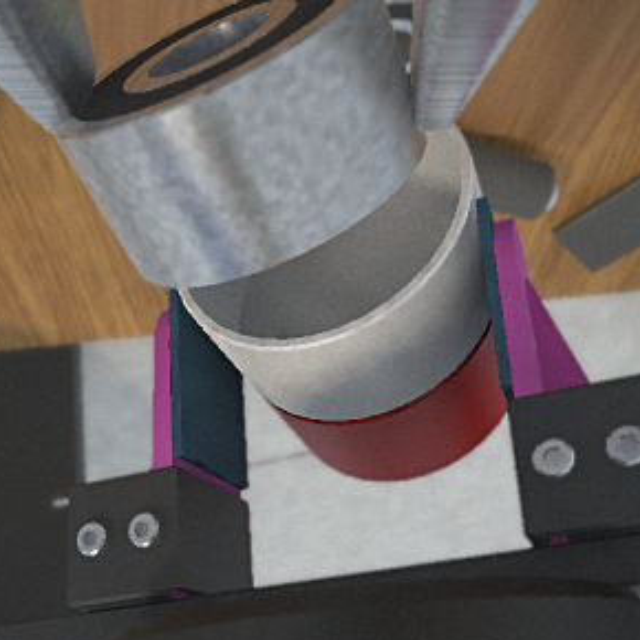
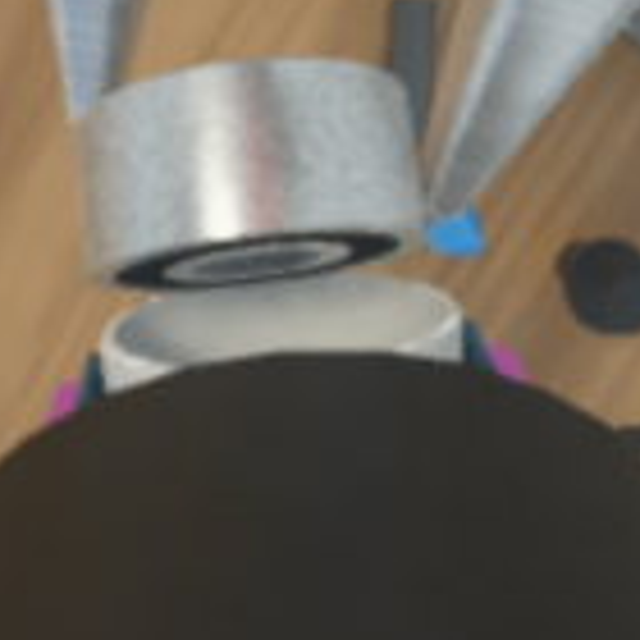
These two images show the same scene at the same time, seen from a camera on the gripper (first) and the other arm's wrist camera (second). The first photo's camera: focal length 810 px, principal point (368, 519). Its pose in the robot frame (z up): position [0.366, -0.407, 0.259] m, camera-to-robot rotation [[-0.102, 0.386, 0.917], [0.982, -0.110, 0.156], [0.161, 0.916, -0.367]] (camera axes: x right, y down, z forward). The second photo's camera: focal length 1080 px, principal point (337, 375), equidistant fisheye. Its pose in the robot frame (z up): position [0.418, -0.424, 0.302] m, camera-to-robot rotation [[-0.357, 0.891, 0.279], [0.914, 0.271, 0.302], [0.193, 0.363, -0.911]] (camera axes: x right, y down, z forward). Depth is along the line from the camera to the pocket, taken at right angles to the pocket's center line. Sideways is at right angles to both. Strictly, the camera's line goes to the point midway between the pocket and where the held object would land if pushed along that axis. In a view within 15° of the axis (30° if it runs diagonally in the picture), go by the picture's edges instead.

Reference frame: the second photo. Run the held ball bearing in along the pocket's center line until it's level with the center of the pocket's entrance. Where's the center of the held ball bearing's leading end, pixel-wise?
(262, 324)
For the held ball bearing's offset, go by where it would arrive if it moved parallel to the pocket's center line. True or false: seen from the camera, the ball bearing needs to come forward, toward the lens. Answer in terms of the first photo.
False
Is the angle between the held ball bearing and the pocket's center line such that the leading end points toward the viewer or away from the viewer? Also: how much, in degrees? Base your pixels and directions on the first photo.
Toward, 20.7 deg
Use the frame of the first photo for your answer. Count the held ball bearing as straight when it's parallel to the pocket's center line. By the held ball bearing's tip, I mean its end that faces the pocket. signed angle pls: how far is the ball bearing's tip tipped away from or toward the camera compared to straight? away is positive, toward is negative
-20.7°
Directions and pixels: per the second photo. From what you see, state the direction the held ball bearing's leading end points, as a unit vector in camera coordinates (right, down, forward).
[0.13, 0.99, -0.04]
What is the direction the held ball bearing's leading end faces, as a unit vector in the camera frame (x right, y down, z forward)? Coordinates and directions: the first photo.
[0.35, 0.67, 0.66]
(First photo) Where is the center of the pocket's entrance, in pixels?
(313, 210)
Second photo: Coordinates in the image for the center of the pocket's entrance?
(279, 315)
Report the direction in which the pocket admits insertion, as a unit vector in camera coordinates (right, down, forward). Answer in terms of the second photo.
[0.06, 0.95, 0.32]
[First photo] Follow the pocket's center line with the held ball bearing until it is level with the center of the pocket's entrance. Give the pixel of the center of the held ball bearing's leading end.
(299, 234)
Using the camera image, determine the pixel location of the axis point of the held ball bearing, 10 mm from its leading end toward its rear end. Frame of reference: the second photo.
(247, 179)
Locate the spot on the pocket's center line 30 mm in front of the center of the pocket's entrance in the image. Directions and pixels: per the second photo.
(259, 63)
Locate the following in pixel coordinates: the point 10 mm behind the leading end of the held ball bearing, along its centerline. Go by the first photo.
(240, 115)
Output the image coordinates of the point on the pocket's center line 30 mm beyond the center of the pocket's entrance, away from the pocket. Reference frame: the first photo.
(201, 3)
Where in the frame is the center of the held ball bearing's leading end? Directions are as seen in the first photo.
(276, 194)
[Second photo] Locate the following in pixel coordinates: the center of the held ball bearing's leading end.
(257, 263)
